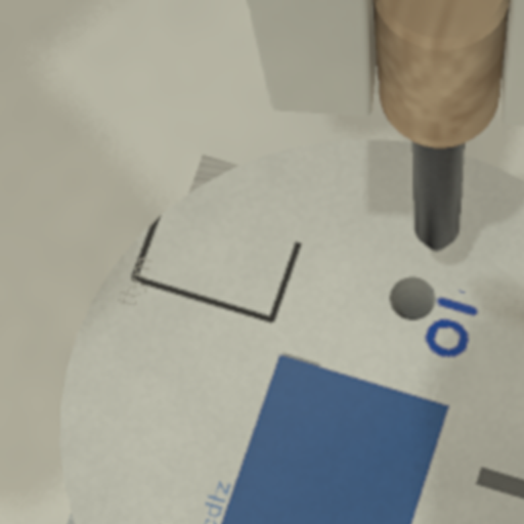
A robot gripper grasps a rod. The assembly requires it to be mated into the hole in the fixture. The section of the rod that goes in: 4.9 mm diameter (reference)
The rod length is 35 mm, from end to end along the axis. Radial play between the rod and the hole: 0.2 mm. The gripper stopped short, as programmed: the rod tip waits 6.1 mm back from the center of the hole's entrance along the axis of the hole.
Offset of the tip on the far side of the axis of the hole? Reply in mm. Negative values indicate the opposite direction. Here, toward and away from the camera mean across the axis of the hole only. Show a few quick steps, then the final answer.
Tip at [436, 241], hole at [412, 298]
Gap along the axis ≈ 6.1 mm
Pushed straight in, it lands at [435, 271]
Its miss has a component of 27.0 px further from the camera
Scale that way ≈ 8.32 px/mm
Offset = 27.0 / 8.32 = 3.2 mm
Answer: 3.2
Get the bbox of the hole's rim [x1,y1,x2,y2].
[389, 276, 435, 320]
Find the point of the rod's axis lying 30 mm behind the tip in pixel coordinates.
[440, 29]
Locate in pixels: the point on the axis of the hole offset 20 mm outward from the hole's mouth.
[409, 191]
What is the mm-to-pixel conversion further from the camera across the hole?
8.4
